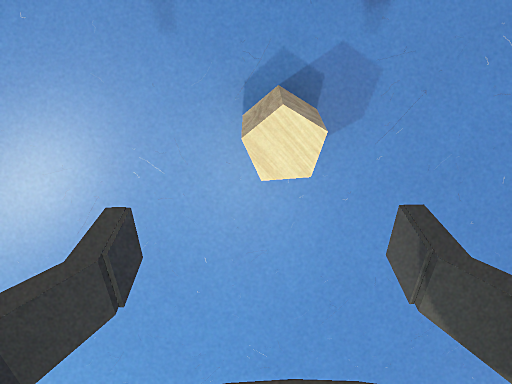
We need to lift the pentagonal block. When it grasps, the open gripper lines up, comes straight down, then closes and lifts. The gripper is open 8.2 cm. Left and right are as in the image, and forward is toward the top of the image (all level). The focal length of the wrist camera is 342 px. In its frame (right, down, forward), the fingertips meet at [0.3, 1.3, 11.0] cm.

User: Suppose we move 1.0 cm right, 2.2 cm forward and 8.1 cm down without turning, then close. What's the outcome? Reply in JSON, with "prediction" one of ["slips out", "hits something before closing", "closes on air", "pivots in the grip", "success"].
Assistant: {"prediction": "slips out"}
